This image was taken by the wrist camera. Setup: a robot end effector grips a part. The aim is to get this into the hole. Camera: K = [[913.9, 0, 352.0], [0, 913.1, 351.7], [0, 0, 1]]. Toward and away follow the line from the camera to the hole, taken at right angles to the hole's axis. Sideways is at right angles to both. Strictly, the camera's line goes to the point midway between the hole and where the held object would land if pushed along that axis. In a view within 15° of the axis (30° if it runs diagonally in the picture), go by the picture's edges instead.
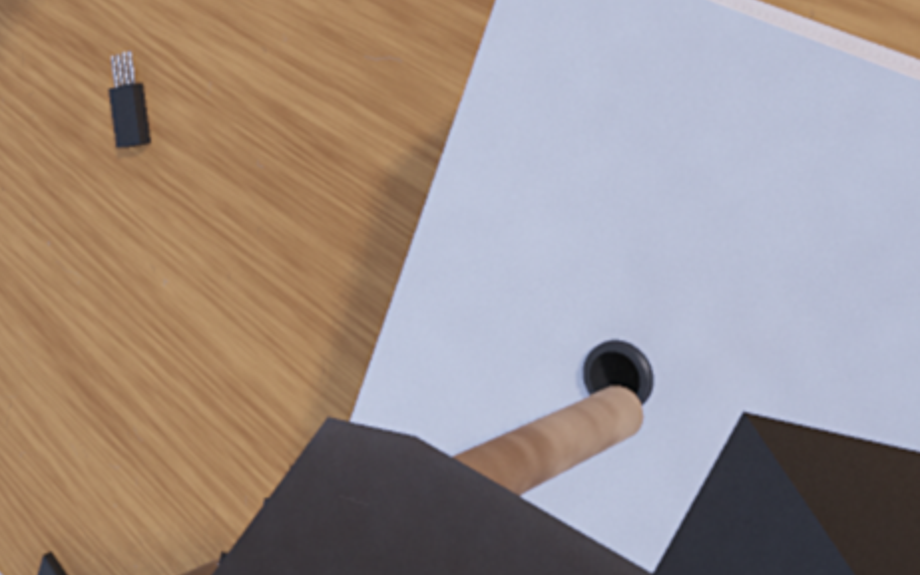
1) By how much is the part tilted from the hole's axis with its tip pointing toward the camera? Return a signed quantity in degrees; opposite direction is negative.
+1
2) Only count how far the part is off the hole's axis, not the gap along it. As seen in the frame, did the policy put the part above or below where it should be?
Below
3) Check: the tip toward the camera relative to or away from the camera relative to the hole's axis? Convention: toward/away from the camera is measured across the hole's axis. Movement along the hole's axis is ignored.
toward
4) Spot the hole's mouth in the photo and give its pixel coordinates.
[614, 378]
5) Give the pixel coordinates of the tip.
[618, 412]
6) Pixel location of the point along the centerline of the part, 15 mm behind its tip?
[552, 444]
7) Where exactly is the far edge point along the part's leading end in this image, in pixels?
[598, 422]
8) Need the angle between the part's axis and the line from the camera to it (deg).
32
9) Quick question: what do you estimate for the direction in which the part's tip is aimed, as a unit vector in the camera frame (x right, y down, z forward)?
[0.70, -0.19, 0.69]
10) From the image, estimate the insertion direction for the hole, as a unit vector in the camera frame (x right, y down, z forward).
[0.68, -0.20, 0.71]
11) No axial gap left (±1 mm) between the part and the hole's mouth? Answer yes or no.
no
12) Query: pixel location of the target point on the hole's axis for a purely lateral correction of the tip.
[585, 391]
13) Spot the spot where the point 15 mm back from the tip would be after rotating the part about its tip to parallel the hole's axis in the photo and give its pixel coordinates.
[555, 445]
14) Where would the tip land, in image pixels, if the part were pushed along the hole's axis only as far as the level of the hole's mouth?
[647, 398]
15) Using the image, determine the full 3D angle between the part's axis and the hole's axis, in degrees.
1
